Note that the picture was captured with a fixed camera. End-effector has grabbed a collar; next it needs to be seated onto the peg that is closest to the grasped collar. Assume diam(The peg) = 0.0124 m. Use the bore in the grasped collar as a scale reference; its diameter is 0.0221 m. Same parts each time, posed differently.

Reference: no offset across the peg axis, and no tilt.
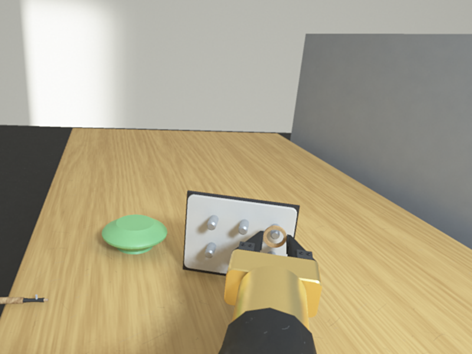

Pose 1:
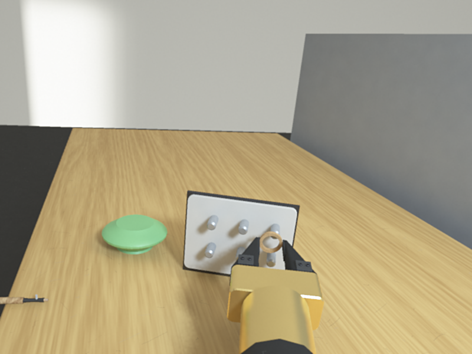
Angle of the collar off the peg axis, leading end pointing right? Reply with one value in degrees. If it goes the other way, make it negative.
-4.0

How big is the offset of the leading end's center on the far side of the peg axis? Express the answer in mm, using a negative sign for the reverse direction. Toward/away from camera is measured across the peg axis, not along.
6.9

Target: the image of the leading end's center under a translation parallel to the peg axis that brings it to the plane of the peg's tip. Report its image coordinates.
[270, 240]

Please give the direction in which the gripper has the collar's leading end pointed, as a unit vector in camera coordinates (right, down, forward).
[0.06, -0.40, 0.91]

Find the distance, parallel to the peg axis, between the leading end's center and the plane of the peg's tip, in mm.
Hard to tell at this size: about 0 to 38 mm. A closer look would help.
